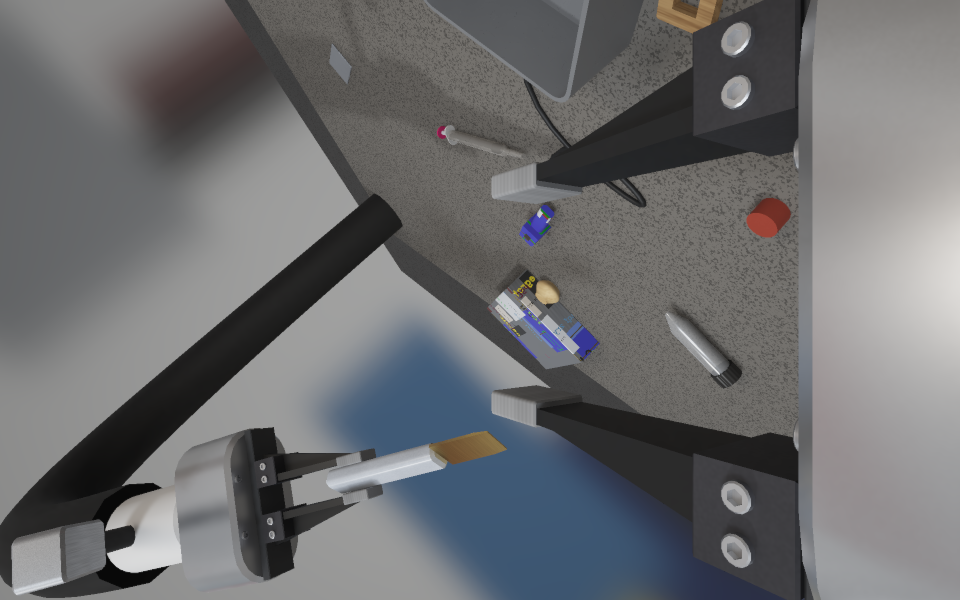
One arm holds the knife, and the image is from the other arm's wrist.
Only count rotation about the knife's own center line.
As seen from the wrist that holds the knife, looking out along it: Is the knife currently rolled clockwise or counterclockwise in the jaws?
Counterclockwise
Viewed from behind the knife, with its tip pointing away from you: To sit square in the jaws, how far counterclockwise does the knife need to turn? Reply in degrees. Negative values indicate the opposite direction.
-29
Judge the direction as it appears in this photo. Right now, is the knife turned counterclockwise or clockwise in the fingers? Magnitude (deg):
29° clockwise
